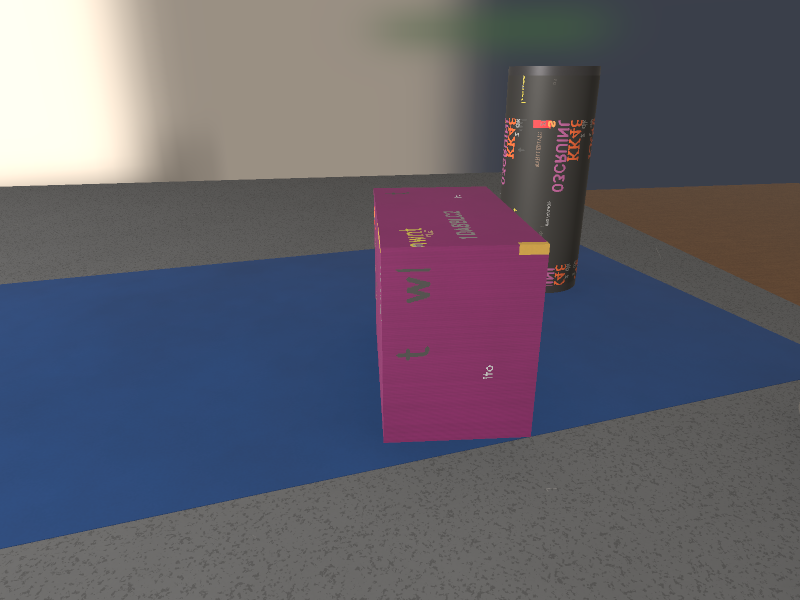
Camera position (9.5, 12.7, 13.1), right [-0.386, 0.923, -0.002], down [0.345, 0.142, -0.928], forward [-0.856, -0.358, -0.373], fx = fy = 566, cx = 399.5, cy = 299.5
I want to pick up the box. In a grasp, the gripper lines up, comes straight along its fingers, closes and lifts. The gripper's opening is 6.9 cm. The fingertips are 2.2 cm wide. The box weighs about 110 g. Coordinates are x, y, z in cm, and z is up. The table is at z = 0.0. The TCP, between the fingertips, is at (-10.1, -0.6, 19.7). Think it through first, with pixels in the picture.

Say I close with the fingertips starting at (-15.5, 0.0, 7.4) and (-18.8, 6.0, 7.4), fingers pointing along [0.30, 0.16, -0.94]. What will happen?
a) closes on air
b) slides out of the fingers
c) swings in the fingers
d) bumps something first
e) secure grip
Open fingertips: (358, 195) and (494, 192)
Their height above the table: 7.4 cm
Way in: clear.
The fingers overlap it by 0.4 cm from their tips.
Width at the pads: 5.5 cm
Once gripped, the pads press on it head-on.
Weight: about 110 g
Center of mass: (442, 296)
The pads can hold that.
Answer: e
